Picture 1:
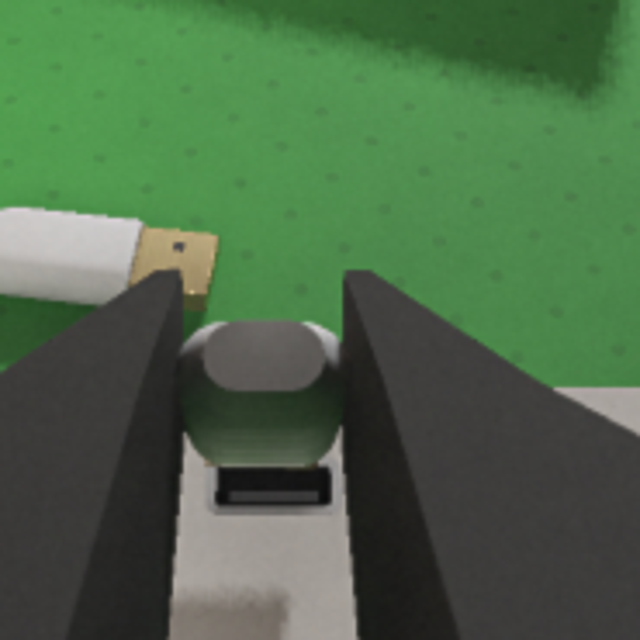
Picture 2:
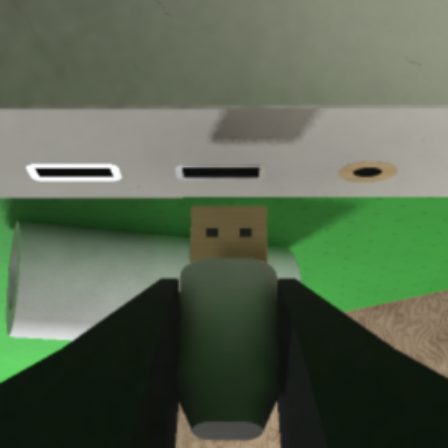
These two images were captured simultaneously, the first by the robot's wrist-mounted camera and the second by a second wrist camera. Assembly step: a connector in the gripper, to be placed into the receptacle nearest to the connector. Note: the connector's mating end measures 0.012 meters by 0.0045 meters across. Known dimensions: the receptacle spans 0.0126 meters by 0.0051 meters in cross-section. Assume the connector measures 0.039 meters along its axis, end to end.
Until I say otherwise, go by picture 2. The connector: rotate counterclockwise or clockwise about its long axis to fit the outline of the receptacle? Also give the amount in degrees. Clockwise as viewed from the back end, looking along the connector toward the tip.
0 degrees
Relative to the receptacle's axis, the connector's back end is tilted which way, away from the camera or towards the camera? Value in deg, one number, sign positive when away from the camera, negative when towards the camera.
-22
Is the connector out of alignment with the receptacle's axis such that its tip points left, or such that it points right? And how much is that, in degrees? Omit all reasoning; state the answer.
0 degrees
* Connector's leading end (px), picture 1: [261, 446]
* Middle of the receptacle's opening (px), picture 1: [273, 485]
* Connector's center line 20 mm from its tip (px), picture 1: [262, 405]
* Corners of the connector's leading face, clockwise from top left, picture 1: [204, 425], [318, 425], [318, 468], [203, 468]
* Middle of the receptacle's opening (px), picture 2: [221, 172]
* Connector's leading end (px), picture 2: [229, 213]
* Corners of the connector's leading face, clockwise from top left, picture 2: [191, 204], [266, 204], [265, 222], [192, 222]
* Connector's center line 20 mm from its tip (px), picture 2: [228, 317]
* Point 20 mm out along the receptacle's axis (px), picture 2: [220, 291]
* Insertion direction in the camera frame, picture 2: [0.00, -0.97, 0.24]
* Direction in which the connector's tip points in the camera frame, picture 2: [0.01, -0.82, 0.58]
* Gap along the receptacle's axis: 6.9 mm
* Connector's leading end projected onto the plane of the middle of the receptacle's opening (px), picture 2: [229, 173]
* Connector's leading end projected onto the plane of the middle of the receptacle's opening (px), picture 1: [261, 481]
